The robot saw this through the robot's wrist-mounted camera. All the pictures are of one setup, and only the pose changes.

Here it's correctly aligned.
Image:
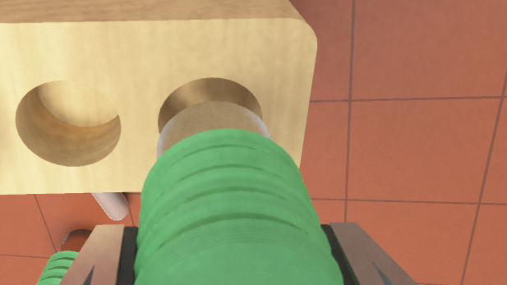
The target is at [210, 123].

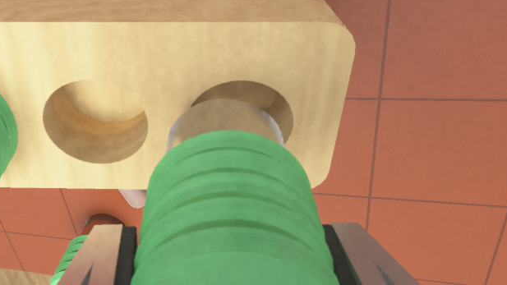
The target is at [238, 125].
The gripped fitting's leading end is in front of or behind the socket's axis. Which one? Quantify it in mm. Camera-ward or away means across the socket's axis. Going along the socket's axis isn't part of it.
1.2 mm in front
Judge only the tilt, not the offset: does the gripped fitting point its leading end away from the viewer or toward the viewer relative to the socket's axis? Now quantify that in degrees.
1 degree away
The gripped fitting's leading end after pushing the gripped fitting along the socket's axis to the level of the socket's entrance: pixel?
[222, 123]

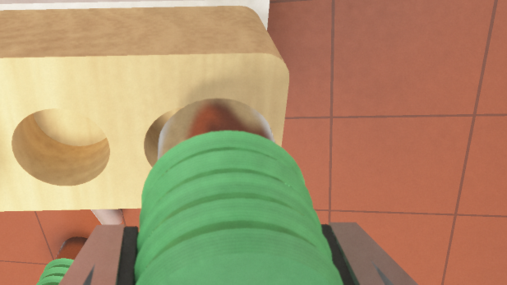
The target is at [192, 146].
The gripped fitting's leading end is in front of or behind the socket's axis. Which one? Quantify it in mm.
10.6 mm in front
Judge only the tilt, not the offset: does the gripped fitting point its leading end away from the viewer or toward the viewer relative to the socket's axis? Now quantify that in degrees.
3 degrees toward
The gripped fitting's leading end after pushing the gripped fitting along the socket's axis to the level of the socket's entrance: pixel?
[210, 110]

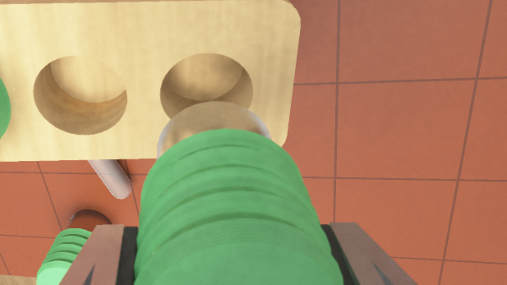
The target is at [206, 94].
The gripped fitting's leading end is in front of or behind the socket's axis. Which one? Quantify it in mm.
0.1 mm in front
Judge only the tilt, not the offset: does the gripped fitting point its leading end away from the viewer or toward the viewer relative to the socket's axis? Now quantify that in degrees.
0 degrees
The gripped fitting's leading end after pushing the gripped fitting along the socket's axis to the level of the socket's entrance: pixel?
[206, 94]

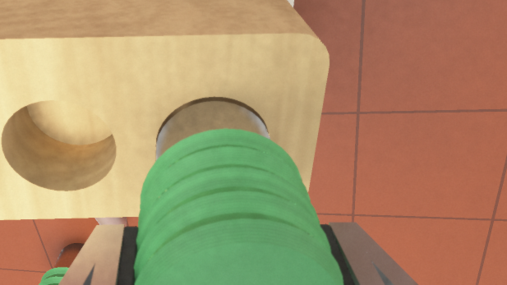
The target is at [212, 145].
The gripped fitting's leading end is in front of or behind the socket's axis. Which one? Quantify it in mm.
0.1 mm in front
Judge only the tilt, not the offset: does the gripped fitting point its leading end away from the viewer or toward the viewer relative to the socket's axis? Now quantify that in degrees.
0 degrees
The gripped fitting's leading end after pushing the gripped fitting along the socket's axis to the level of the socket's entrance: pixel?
[212, 144]

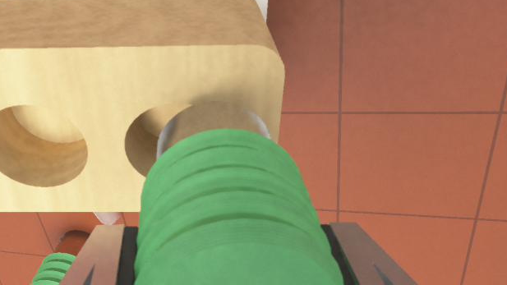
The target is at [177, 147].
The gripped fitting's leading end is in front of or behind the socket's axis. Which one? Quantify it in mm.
3.6 mm in front
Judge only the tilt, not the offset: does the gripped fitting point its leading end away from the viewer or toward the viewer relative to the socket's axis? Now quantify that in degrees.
2 degrees away
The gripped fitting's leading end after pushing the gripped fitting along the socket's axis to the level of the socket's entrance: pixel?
[212, 134]

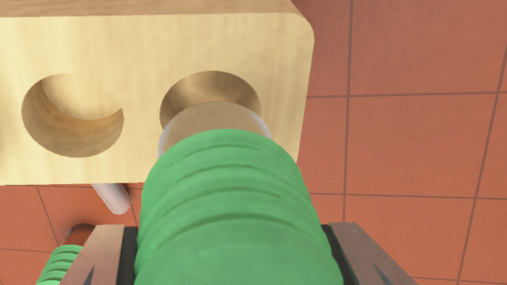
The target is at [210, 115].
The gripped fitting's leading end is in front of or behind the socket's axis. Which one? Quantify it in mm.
0.1 mm behind
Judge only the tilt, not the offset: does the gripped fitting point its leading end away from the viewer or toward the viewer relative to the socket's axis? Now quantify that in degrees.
0 degrees
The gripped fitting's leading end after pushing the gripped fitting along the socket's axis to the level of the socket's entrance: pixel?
[210, 115]
